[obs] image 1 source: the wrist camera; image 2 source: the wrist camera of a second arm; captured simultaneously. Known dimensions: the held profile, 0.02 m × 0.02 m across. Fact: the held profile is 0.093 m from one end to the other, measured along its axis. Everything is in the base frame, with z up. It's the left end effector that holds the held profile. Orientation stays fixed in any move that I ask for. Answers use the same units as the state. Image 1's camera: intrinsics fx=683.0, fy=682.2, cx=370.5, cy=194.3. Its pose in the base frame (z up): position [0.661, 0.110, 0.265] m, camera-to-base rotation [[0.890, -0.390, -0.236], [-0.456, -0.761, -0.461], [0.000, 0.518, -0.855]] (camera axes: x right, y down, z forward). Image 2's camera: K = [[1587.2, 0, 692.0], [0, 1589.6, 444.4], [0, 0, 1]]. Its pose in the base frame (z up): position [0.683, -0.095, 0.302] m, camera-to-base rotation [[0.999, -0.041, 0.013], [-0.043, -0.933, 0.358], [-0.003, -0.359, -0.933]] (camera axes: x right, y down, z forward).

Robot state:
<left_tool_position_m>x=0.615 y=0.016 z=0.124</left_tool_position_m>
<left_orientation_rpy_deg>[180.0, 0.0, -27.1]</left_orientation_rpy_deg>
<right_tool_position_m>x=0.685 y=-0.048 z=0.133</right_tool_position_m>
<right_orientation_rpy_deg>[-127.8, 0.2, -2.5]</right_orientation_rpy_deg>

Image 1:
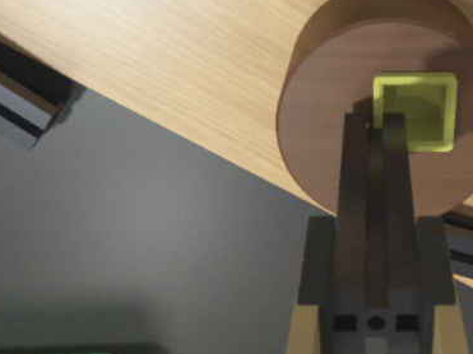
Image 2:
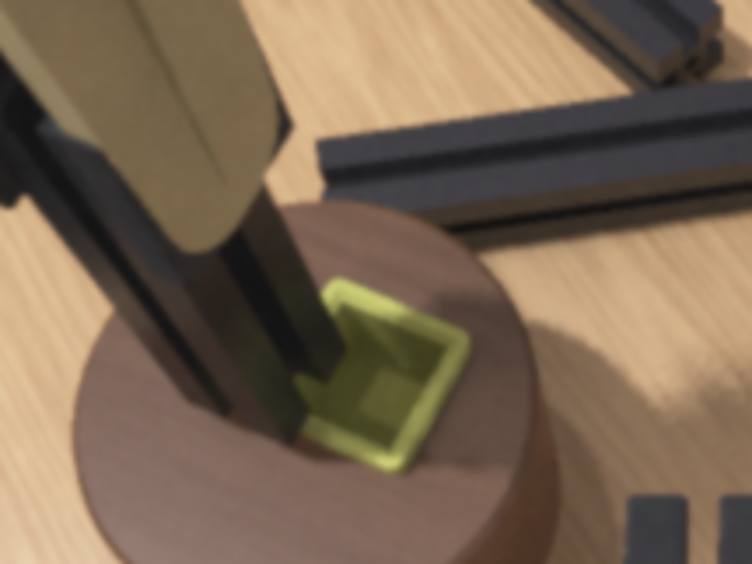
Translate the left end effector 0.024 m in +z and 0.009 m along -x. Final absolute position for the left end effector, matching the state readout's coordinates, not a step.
x=0.606 y=0.016 z=0.148
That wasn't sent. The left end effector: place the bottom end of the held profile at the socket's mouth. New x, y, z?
x=0.631 y=0.017 z=0.122
